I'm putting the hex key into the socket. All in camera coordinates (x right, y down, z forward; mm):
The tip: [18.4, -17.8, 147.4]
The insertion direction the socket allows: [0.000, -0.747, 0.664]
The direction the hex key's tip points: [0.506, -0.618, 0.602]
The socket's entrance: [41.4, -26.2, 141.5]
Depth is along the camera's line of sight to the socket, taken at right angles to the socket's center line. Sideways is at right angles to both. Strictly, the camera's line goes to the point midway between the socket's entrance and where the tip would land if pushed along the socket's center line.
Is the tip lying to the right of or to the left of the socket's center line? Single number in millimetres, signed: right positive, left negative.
-25
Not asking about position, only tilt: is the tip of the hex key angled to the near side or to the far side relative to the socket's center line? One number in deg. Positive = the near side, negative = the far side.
-13
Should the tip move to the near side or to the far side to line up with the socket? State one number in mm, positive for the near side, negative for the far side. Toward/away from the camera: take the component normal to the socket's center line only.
2
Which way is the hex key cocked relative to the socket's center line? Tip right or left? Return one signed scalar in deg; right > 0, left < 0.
28
